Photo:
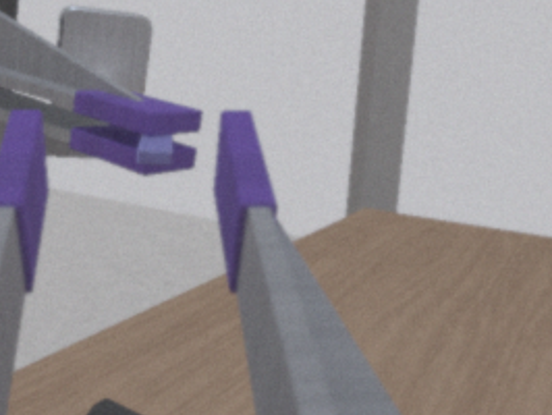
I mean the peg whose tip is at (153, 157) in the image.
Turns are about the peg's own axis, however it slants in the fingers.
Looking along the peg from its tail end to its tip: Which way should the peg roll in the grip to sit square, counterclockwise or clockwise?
Counterclockwise
